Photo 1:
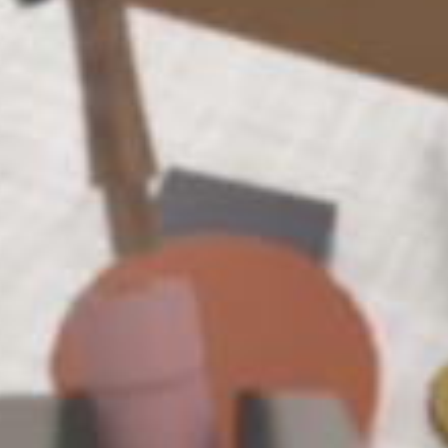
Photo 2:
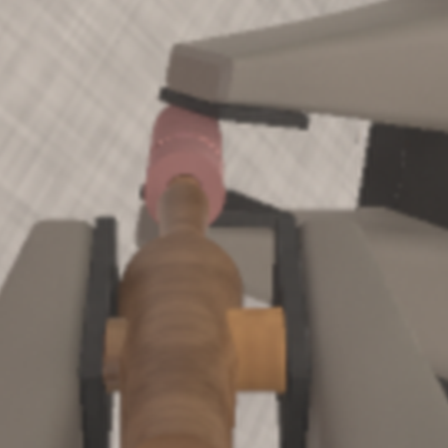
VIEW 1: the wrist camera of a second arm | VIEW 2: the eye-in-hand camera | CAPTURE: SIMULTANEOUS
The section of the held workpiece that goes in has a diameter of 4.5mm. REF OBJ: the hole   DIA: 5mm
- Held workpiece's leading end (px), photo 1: (136, 254)
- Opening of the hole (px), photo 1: (129, 289)
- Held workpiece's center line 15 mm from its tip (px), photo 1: (110, 88)
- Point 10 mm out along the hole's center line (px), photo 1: (111, 176)
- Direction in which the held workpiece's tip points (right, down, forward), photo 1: [0.16, 0.96, -0.21]
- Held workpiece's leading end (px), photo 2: (184, 191)
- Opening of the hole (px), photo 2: (184, 192)
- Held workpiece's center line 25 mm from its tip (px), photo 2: (181, 269)
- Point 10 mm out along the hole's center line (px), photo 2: (183, 219)
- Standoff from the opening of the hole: 2.9 mm
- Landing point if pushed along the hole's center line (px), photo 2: (184, 183)
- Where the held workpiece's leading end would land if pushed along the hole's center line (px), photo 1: (141, 287)
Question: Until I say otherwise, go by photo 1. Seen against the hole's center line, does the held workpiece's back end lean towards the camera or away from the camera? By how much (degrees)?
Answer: 0 deg
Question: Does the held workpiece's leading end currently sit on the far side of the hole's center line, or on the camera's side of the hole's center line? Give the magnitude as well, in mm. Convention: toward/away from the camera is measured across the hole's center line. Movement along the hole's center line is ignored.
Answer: 0.2 mm to the far side
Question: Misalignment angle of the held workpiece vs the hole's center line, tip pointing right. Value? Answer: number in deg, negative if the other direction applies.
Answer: 0
